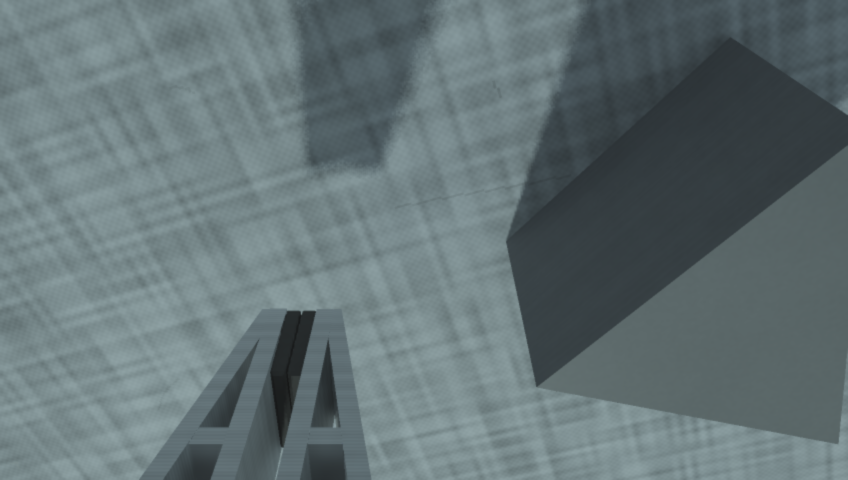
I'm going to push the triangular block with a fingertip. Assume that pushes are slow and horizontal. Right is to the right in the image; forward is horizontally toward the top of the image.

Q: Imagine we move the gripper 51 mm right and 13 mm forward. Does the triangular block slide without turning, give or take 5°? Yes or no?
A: No

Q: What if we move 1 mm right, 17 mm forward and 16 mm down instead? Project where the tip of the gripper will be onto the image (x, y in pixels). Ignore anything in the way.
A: (314, 205)

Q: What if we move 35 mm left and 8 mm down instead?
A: (104, 315)

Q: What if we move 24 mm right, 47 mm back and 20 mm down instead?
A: (451, 456)

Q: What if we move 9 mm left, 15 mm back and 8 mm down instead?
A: (266, 384)
